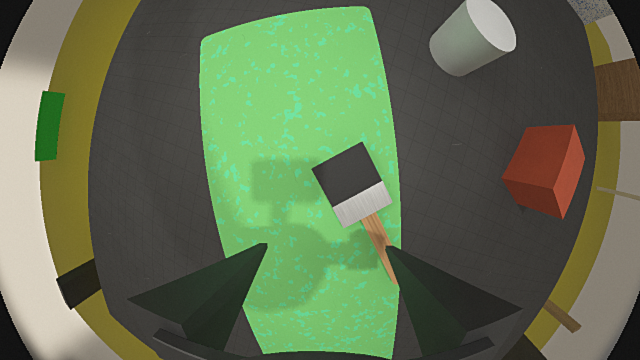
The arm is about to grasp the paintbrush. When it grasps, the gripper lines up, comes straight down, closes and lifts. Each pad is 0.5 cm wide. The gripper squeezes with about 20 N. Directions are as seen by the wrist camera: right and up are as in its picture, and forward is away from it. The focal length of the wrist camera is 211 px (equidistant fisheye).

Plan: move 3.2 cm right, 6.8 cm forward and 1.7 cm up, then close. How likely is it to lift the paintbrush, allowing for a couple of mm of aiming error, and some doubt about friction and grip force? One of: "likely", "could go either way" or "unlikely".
could go either way
